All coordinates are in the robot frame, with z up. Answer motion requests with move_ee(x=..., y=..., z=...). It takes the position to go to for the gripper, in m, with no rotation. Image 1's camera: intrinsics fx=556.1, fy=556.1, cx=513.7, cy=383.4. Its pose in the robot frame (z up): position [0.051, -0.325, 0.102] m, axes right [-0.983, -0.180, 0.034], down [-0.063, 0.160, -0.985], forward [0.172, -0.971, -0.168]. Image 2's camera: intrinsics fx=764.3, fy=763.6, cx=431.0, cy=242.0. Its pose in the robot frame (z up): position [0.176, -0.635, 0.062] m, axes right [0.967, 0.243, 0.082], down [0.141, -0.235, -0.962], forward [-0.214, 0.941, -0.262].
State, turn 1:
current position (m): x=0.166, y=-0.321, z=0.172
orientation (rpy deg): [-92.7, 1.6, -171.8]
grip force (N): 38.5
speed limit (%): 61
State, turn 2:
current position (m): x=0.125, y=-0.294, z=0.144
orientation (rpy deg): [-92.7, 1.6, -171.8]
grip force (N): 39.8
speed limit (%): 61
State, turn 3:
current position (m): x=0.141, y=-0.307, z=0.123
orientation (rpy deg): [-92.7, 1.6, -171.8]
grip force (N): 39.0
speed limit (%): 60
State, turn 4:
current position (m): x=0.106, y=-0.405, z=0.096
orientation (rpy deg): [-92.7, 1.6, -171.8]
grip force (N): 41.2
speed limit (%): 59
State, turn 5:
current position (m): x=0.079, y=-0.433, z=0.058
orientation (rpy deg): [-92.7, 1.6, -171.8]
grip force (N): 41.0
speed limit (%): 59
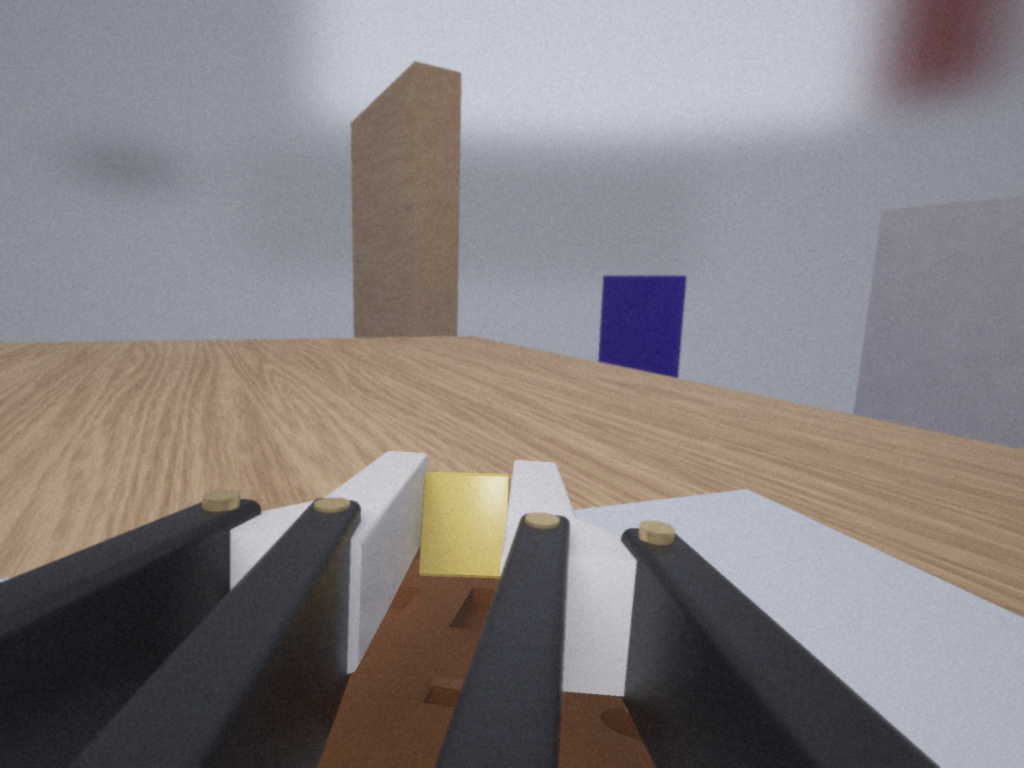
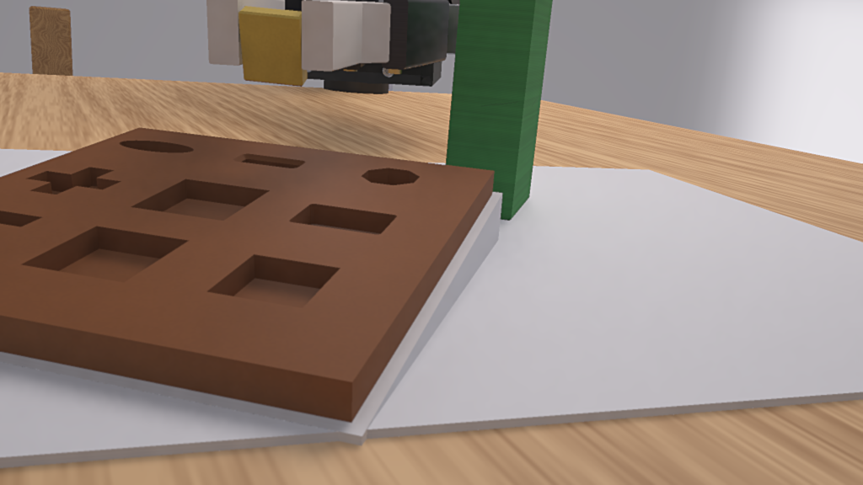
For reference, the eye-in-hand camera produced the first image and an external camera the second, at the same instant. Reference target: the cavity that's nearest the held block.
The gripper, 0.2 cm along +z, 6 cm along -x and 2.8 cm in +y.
move_ee(x=0.019, y=-0.405, z=0.060)
